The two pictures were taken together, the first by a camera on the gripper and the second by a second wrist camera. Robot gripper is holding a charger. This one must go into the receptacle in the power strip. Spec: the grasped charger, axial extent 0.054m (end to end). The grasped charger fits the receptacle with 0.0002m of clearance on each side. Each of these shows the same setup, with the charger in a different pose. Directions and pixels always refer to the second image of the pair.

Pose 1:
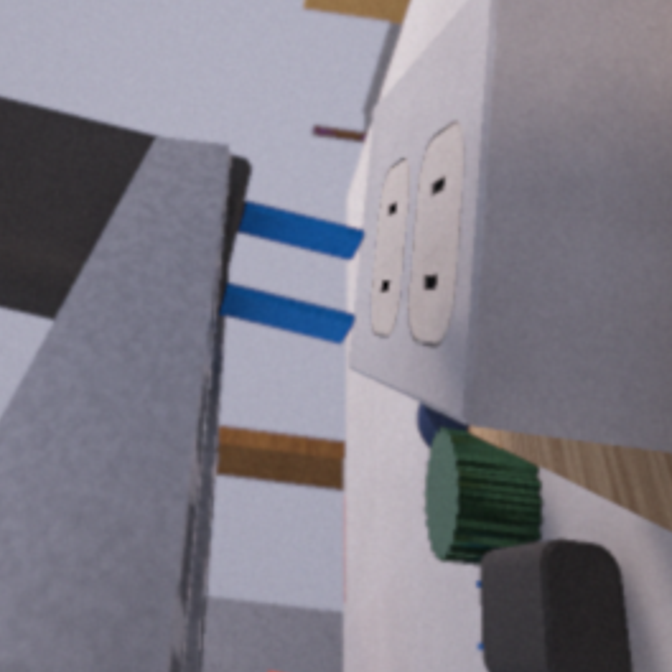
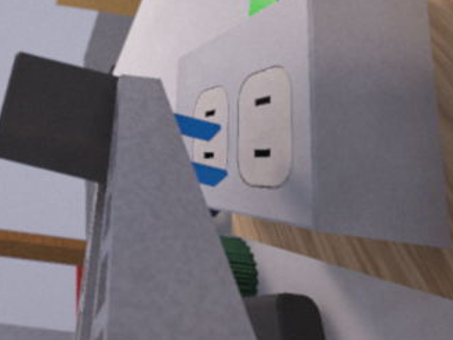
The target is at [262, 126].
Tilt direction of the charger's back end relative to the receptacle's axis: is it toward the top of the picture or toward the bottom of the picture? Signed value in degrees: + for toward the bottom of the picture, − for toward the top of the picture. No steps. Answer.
-6

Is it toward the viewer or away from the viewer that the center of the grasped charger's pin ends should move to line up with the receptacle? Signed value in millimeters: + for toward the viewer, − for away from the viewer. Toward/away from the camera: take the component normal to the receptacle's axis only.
1.8

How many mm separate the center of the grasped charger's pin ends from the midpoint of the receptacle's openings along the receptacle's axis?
9.4 mm

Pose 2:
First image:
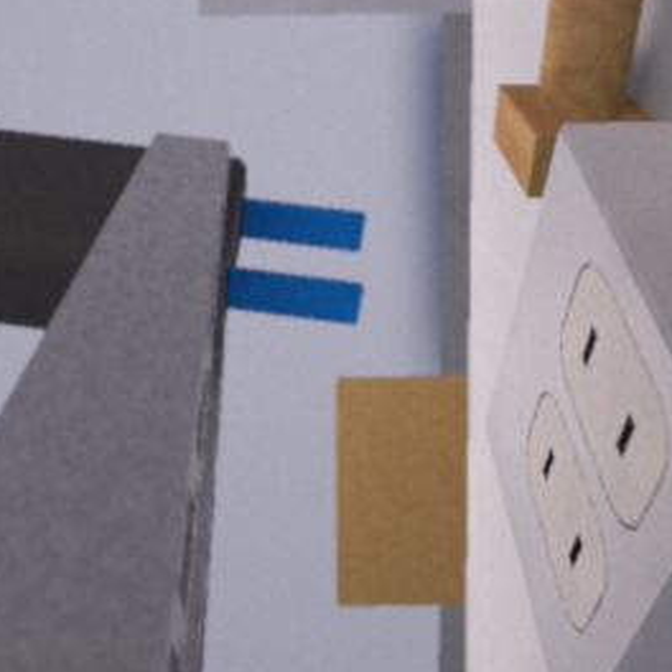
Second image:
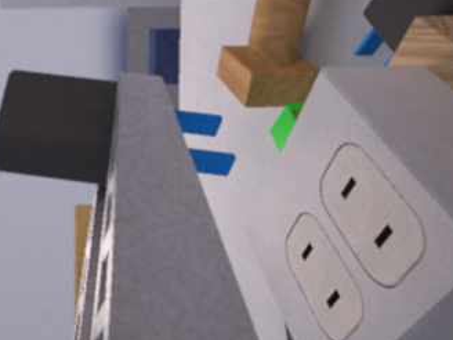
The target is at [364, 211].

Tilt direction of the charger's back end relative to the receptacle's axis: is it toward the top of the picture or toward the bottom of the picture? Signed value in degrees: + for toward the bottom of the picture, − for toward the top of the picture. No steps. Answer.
-8

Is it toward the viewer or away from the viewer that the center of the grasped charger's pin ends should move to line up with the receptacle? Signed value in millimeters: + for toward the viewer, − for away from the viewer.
1.0

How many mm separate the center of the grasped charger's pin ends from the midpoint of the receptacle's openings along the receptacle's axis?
29.6 mm
